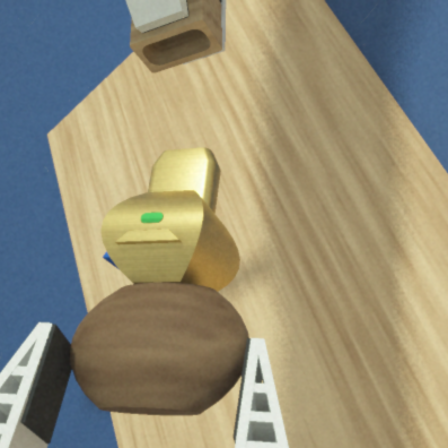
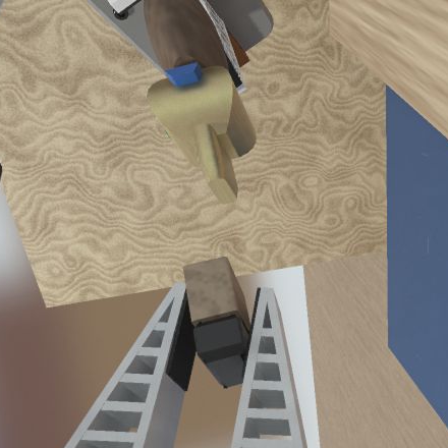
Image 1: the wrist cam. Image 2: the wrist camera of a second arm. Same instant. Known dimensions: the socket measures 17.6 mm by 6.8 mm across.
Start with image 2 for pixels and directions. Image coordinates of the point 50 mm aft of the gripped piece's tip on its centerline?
(189, 47)
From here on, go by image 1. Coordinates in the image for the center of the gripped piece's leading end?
(188, 154)
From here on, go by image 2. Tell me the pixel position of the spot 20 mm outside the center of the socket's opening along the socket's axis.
(203, 218)
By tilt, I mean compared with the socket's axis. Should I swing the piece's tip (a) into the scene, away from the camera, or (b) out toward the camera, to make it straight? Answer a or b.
b
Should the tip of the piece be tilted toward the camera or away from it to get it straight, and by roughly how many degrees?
Toward the camera, 8°
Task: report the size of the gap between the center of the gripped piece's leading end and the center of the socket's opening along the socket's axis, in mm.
27 mm
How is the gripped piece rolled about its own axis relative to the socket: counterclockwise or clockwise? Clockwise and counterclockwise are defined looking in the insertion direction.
Clockwise
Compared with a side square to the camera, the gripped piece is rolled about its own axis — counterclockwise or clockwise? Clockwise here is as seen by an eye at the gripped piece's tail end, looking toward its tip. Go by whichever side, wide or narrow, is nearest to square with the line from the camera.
Clockwise
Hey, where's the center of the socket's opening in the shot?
(215, 282)
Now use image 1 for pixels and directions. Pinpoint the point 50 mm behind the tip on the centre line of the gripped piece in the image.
(158, 352)
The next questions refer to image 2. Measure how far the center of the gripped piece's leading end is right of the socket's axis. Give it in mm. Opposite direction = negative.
+6
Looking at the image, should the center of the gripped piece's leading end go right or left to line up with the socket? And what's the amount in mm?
Left, 6 mm
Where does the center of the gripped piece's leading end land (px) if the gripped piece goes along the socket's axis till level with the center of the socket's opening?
(241, 277)
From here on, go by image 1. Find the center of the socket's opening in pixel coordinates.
(176, 47)
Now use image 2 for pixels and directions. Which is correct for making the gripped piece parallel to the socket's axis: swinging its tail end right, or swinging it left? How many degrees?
Right, 1°
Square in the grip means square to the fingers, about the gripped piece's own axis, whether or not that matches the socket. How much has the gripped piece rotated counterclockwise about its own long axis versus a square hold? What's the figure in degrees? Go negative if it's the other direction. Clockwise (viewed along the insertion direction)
+14
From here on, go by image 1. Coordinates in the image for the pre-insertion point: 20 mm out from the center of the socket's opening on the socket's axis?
(174, 113)
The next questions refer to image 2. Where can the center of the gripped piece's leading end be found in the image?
(222, 191)
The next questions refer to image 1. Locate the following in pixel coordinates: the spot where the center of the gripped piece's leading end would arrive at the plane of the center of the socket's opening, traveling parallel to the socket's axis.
(190, 65)
